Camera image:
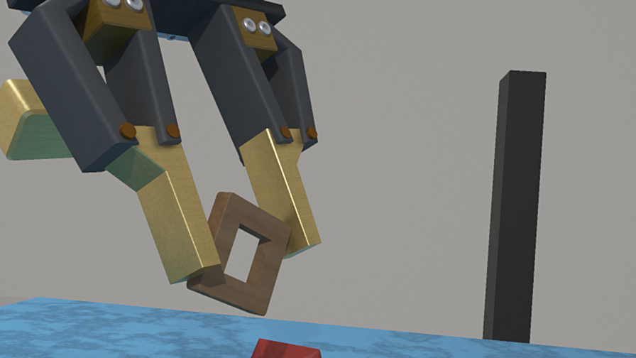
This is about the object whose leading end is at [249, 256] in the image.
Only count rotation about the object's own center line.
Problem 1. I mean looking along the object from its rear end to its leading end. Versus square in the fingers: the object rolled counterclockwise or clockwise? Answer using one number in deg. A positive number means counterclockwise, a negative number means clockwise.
+27
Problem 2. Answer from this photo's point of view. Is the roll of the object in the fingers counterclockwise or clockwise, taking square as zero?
Clockwise
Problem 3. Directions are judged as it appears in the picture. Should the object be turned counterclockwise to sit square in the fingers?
Yes
